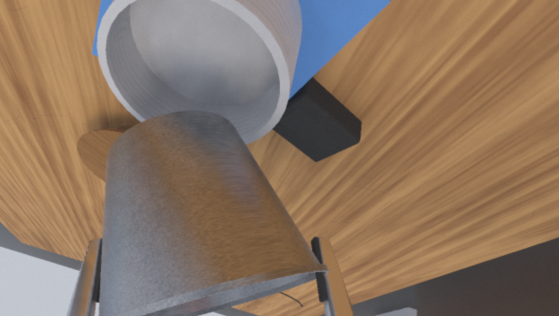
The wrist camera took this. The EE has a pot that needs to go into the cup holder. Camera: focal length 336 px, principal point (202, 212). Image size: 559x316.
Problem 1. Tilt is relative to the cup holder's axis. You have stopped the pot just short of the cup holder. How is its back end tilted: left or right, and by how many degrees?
Right, 31°

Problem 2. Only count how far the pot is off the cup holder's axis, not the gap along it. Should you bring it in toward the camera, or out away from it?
In toward the camera

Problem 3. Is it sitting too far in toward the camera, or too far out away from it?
Too far out away from it

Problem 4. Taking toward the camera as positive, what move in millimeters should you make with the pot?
19.9 mm
